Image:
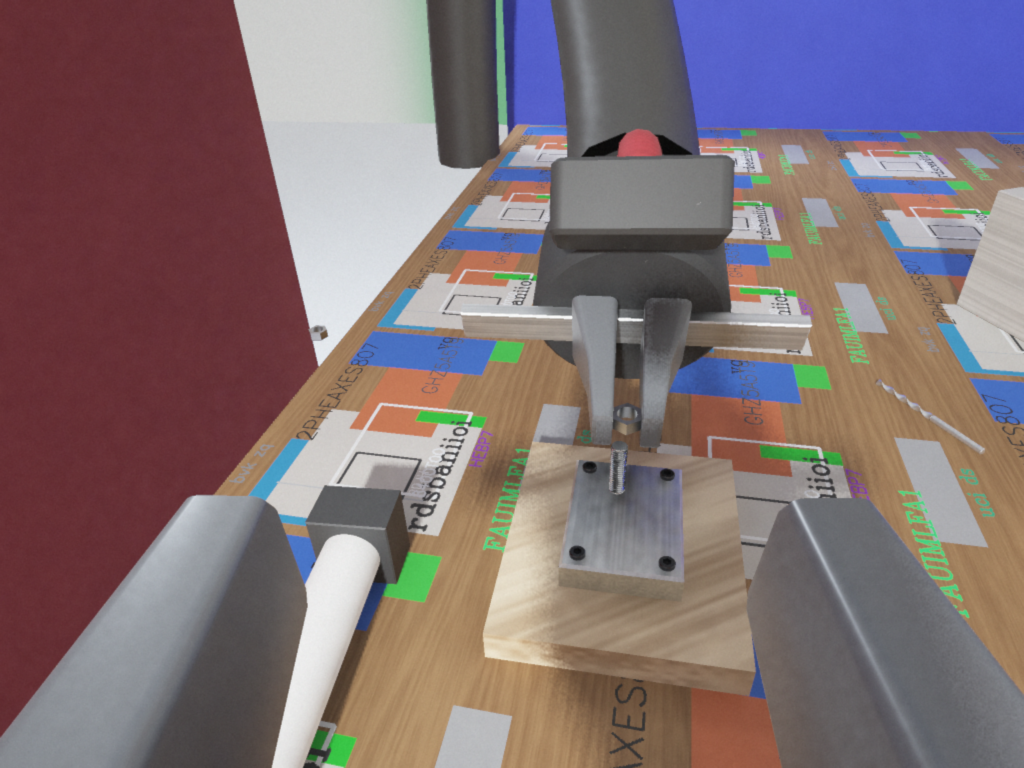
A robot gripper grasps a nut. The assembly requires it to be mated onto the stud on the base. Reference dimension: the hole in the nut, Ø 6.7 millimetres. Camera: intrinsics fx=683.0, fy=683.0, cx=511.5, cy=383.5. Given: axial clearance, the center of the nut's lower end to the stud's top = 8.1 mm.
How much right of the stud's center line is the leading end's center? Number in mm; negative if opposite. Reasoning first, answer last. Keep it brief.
Leading end at (626, 424), stud at (619, 445)
Gap along the axis ≈ 8.1 mm
Pushed straight on, it lands at (625, 442)
Its miss has a component of 5.3 px right
Scale that way ≈ 2.89 px/mm
Offset = 5.3 / 2.89 = 1.8 mm
Answer: 1.8
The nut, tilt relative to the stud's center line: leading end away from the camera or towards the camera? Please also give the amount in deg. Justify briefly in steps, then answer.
Leading end at (626, 424)
10 mm back along its center line: (628, 403)
If it were straight, that would be at (628, 400)
The difference has a component of 2.2 px towards the camera
At about 1.73 px/mm, that's 2.2 / 1.73 = 1.3 mm
Its top leans asin(1.3 / 10) = 7° that way, so its leading end points away from the camera
Answer: 7° away
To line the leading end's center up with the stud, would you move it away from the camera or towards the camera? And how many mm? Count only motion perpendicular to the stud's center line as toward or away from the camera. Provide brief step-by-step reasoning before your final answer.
Leading end at (626, 424), stud at (619, 445)
Gap along the axis ≈ 8.1 mm
Pushed straight on, it lands at (625, 442)
Its miss has a component of 3.5 px away from the camera
Scale that way ≈ 1.8 px/mm
Offset = 3.5 / 1.8 = 1.9 mm
Answer: 1.9 mm towards
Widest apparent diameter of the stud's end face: 17 px
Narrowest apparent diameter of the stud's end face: 10 px
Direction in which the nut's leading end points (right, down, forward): [0.06, 0.75, 0.66]
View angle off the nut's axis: 45°
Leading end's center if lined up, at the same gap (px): (620, 427)
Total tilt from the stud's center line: 7°
